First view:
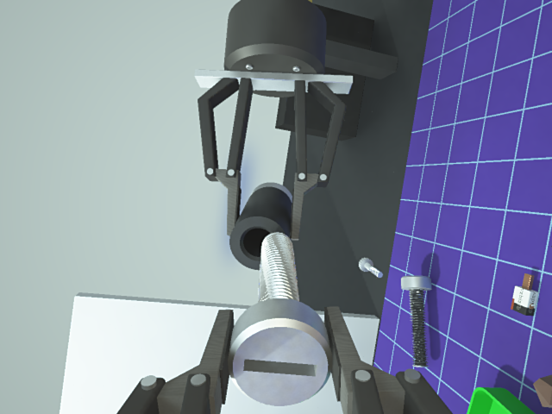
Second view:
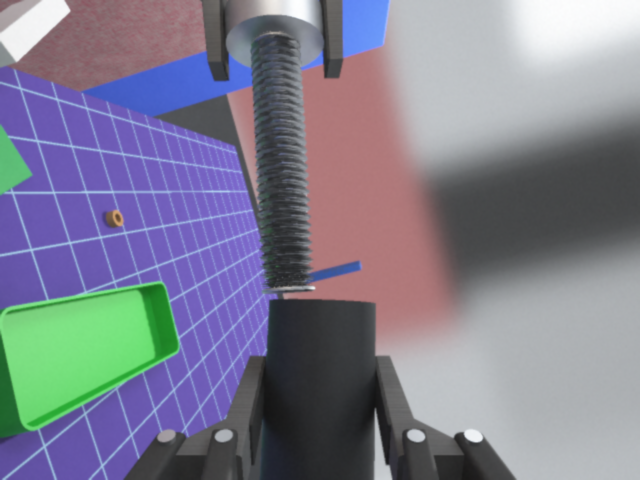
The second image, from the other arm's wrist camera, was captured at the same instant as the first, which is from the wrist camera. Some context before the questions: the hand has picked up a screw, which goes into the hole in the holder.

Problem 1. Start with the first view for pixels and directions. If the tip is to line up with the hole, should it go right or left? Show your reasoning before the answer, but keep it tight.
Tip at [277, 246], hole at [258, 244]
Gap along the axis ≈ 3.0 mm
Pushed straight in, it lands at [277, 244]
Its miss has a component of 18.5 px right
Scale that way ≈ 1.55 px/mm
Offset = 18.5 / 1.55 = 11.9 mm
Final answer: Left

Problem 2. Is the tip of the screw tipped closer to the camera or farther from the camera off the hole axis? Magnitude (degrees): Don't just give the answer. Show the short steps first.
Tip at [277, 246]
50 mm back along its center line: [278, 284]
If it were straight, that would be at [268, 287]
The difference has a component of 5.2 px closer to the camera
At about 1.7 px/mm, that's 5.2 / 1.7 = 3.1 mm
Its rear end leans asin(3.1 / 50) = 4° that way, so its tip points farther from the camera
Final answer: 4 degrees farther

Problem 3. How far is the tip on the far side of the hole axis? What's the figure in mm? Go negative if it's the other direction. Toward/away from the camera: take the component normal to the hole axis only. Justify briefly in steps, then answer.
The first view: tip at [277, 246], hole at [258, 244]
The second view: tip at [288, 292], hole at [322, 302]
Let g be the gap along the axis, d the offset away from the first view's camera, and s the offset to the right in the first view
s ≈ 12.0 mm
In the first view it looks -2.2 mm out along the axis: 0.44 g + 0.9 d - 0.05 s = -2.2
In the second view it looks 3.0 mm out along the axis: 1.0 g - 0.05 d - 0.01 s = 3.0
Solving: g = 3.0 mm, d = -3.2 mm
Final answer: -3.2

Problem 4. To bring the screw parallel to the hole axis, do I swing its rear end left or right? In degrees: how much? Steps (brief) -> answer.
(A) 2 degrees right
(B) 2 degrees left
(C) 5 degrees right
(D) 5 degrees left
Tip at [277, 246]
50 mm back along its center line: [278, 284]
If it were straight, that would be at [268, 287]
The difference has a component of 8.2 px right
At about 1.95 px/mm, that's 8.2 / 1.95 = 4.2 mm
Its rear end leans asin(4.2 / 50) = 5° that way, so its tip points left
Final answer: D
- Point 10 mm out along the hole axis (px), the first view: [256, 250]
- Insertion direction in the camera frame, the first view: [0.09, -0.33, 0.94]
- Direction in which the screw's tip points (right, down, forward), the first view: [-0.01, -0.29, 0.96]
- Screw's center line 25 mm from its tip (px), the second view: [284, 224]
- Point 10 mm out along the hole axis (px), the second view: [323, 274]
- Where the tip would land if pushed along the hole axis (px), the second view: [287, 300]

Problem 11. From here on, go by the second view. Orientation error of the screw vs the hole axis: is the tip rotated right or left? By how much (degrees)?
6 degrees right

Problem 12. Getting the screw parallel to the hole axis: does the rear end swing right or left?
Right

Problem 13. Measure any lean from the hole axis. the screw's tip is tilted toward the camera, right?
no

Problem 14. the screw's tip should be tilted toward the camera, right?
yes
